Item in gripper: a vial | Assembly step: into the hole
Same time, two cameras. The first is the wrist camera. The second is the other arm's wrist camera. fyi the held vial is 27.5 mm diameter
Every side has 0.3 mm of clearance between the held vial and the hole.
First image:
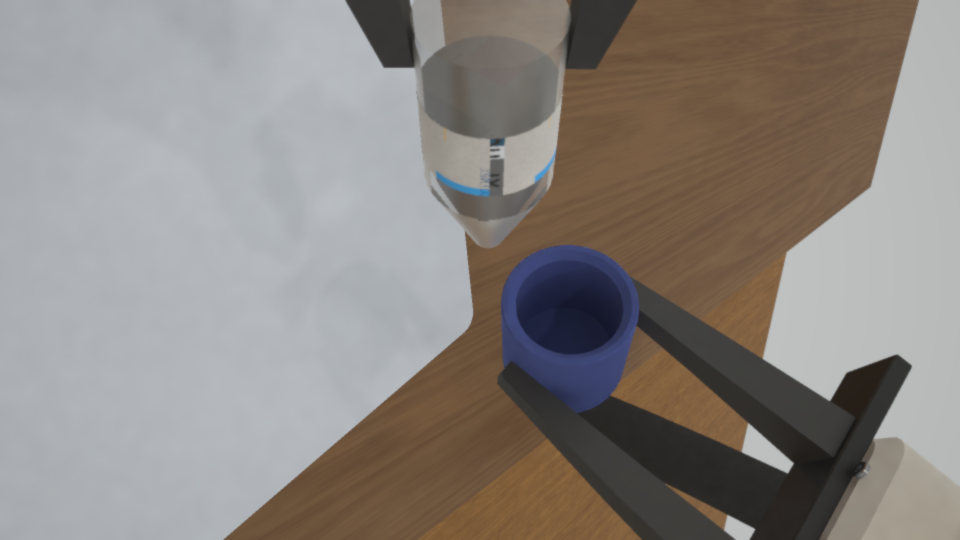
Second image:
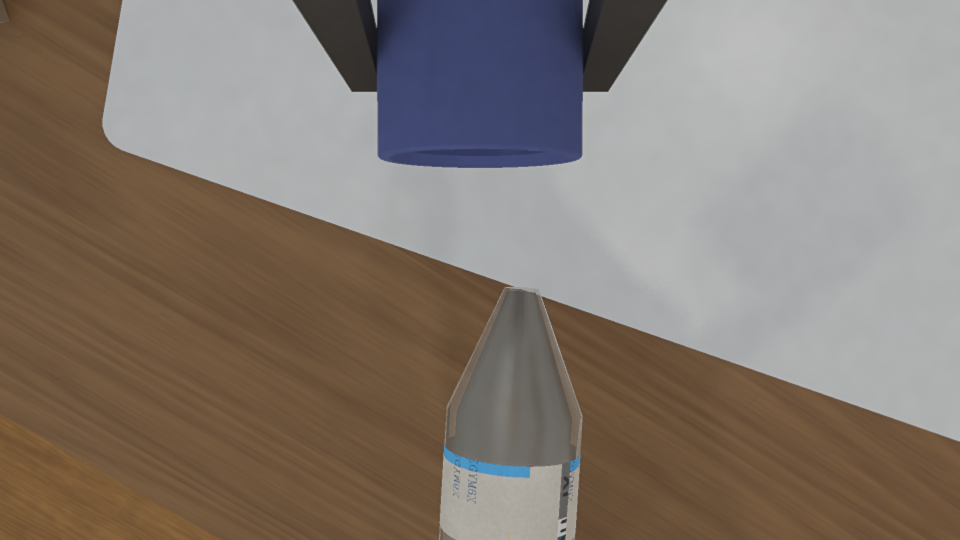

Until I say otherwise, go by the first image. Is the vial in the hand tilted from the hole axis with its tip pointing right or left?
left

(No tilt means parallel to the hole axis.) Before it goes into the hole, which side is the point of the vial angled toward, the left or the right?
It's angled toward the left.

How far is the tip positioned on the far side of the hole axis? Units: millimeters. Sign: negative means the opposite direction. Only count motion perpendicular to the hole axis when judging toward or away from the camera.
3.9

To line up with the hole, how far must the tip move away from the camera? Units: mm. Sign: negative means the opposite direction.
-3.9

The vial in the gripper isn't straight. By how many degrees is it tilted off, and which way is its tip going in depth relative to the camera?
3°, tip toward the camera

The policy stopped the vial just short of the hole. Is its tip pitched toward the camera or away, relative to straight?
Its tip is pitched toward the camera.
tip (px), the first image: (488, 236)
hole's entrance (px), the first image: (569, 302)
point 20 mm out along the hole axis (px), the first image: (574, 261)
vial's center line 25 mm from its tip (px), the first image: (488, 167)
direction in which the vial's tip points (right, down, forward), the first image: [0.00, 0.55, 0.83]
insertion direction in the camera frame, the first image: [0.04, 0.51, 0.86]
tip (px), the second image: (521, 288)
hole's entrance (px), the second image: (479, 159)
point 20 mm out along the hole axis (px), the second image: (479, 272)
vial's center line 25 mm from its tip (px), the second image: (514, 411)
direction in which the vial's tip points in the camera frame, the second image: [0.06, -1.00, -0.04]
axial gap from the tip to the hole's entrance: 24.0 mm
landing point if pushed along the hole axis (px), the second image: (522, 168)
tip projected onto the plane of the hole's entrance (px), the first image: (490, 286)
